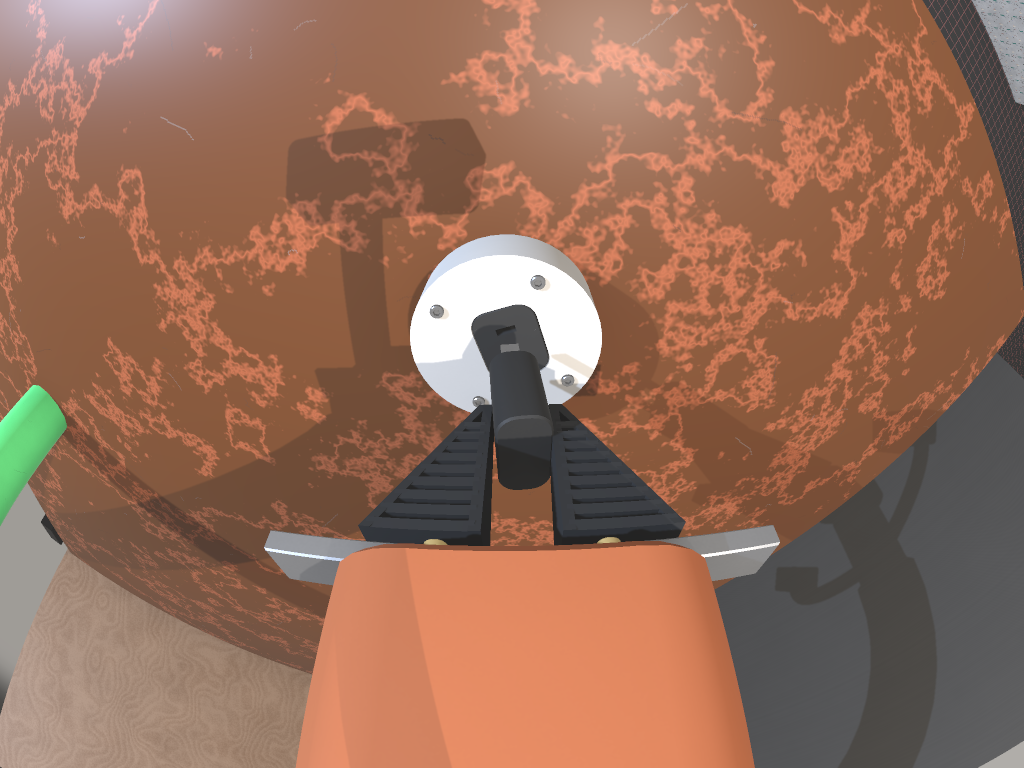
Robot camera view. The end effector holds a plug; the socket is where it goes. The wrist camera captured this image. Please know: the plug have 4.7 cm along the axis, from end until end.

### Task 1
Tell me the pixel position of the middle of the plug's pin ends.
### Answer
[509, 360]
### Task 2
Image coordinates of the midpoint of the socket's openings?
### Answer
[511, 344]
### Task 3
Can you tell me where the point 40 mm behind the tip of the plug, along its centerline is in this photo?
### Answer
[522, 439]
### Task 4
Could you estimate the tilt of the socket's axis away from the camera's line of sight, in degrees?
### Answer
32°
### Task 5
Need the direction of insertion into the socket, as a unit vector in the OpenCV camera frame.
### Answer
[-0.01, -0.60, 0.80]
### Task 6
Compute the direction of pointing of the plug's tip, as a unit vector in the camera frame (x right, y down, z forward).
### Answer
[-0.11, -0.61, 0.79]
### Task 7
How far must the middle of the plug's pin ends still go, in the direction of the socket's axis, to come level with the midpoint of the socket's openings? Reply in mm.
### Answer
12.8 mm
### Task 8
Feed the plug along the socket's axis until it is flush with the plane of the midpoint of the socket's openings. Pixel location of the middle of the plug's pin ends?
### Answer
[510, 341]
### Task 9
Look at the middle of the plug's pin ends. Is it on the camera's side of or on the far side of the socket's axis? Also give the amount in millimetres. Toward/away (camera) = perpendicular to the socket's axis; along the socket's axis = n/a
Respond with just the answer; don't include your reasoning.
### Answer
camera's side, 1.2 mm
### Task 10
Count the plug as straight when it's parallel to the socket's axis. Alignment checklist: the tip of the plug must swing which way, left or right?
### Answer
right
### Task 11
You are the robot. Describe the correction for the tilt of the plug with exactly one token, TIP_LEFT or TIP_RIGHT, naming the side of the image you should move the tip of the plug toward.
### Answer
TIP_RIGHT
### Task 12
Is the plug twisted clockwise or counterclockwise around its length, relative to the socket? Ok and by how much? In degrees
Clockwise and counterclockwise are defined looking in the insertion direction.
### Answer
clockwise, 16°
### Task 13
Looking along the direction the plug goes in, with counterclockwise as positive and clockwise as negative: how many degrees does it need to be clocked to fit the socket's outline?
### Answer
16°
